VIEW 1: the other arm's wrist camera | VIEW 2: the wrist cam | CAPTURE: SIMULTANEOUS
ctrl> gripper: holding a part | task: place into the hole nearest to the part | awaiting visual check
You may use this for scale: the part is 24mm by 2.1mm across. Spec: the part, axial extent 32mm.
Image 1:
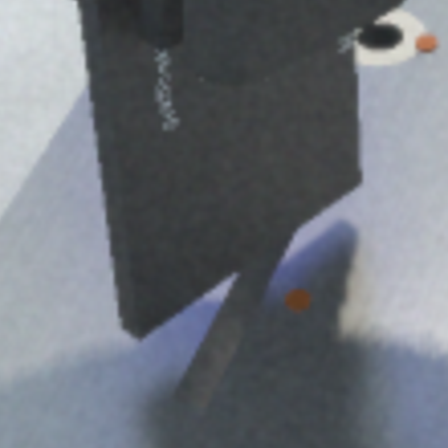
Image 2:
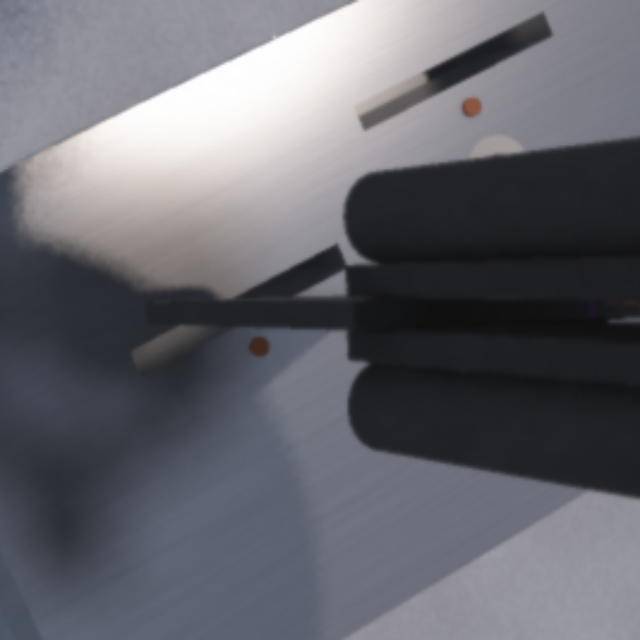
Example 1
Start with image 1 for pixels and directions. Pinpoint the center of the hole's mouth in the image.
[247, 290]

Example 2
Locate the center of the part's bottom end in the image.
[244, 256]

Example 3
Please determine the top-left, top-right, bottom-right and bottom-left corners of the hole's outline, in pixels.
[285, 183], [318, 189], [205, 408], [170, 399]

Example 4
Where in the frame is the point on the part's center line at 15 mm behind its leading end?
[231, 104]

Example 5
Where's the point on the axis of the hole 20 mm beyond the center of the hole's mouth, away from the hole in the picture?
[225, 96]

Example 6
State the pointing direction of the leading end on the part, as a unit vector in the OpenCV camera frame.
[0.12, 0.80, 0.59]

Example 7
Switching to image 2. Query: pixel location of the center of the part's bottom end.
[260, 308]

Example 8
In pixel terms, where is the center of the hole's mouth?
[241, 308]

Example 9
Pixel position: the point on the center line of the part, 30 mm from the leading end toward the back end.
[484, 309]

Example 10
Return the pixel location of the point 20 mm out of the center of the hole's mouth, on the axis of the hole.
[357, 312]

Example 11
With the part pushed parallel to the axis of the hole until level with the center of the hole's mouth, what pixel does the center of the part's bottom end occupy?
[243, 308]

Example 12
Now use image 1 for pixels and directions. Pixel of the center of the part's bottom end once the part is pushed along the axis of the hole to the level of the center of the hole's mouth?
[248, 288]

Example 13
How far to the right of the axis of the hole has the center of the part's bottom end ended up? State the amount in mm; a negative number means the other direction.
0.1

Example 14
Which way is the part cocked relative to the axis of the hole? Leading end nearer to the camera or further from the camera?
nearer

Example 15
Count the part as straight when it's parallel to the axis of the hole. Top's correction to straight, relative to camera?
2° toward the camera.

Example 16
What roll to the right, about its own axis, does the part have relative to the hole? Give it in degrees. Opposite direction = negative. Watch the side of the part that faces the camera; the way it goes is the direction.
-24

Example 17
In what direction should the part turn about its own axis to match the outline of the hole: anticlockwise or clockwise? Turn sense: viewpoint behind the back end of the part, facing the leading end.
anticlockwise

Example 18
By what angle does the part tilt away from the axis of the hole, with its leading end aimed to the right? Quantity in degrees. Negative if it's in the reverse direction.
-1
